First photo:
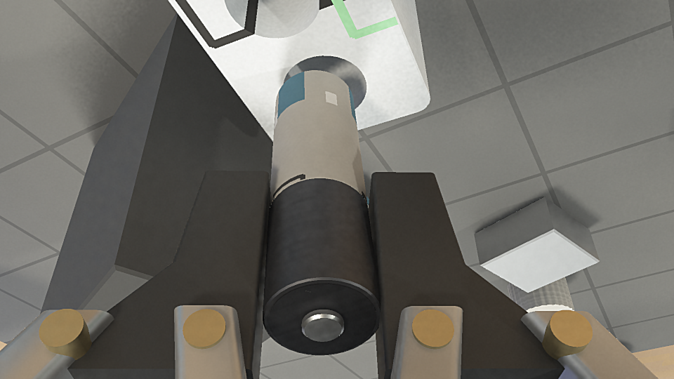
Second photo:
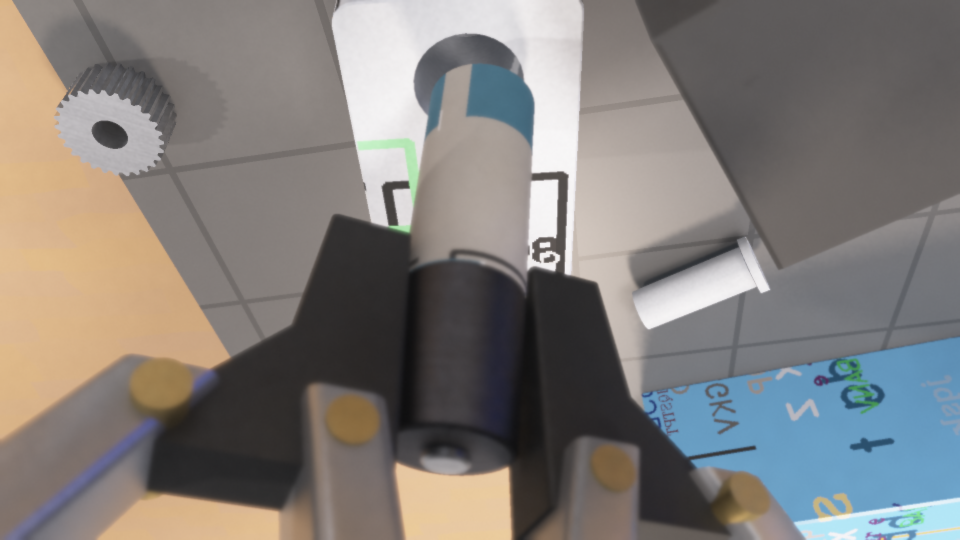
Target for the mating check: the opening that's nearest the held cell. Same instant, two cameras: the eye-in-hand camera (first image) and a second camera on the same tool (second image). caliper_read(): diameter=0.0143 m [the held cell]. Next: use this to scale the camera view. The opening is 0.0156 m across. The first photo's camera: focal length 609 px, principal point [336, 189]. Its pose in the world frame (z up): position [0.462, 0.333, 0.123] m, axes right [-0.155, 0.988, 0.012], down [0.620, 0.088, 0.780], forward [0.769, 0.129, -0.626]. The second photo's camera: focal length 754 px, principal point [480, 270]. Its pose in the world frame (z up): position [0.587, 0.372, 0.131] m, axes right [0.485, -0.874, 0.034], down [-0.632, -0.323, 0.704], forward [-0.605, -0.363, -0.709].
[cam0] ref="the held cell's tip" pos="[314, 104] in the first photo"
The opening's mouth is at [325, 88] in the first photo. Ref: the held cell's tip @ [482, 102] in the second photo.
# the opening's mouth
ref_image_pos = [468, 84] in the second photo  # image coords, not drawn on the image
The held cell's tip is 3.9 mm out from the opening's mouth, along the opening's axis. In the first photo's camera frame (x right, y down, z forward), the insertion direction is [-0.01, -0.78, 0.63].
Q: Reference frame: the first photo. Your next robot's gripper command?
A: Tilt the held cell's rear end 13 degrees farther from the camera, pivoting on its tip. Shift the held cell 2 mm right. Then guide it straight in.
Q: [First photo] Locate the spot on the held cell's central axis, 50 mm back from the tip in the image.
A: [322, 321]
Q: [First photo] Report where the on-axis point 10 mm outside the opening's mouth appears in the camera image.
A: [325, 127]
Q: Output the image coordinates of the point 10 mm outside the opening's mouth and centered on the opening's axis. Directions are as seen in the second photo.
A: [470, 125]
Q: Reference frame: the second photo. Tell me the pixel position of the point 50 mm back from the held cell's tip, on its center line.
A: [446, 453]
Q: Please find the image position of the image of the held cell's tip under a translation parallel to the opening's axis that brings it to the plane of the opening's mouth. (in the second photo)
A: [481, 87]
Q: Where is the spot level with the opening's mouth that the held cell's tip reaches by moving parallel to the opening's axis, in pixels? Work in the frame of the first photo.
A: [315, 89]
